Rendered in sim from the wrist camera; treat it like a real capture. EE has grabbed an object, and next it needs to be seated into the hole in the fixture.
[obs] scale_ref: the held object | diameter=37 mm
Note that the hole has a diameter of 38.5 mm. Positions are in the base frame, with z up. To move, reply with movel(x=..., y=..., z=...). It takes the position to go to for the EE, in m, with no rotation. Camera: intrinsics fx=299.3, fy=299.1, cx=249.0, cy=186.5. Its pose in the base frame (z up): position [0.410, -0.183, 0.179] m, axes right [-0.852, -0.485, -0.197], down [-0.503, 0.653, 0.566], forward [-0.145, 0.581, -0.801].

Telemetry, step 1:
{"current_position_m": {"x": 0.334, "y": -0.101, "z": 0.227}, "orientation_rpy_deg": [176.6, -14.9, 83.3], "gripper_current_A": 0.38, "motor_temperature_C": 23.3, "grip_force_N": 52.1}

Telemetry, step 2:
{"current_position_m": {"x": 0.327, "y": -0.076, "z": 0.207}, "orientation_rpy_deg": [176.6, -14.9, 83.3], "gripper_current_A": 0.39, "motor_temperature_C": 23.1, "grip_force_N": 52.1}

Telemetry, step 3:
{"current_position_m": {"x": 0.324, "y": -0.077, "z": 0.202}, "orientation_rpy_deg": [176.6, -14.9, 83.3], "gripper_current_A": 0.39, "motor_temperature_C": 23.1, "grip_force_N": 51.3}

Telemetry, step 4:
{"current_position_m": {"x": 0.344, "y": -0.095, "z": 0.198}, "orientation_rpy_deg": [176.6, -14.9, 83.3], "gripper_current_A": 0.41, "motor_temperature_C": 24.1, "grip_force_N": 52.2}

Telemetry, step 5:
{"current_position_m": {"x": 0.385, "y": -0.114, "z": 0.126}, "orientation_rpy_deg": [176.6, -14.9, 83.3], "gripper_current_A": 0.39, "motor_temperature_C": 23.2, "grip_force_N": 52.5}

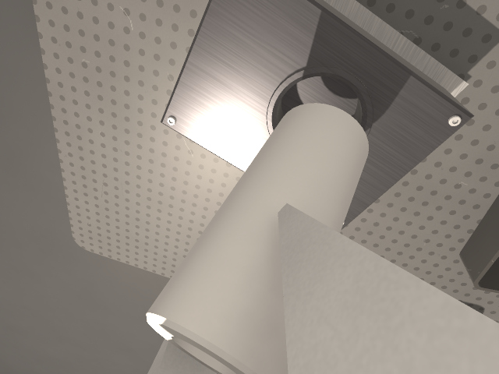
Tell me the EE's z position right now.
0.126 m
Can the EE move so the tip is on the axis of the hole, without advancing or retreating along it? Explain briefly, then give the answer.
Now at {"x": 0.385, "y": -0.114, "z": 0.126}
Move by {"x": 0.002, "y": 0.000, "z": 0.000}
x: 0.385 + 0.002 = 0.387
y: -0.114 + 0.000 = -0.114
z: 0.126 + 0.000 = 0.126
So: movel(x=0.387, y=-0.114, z=0.126)
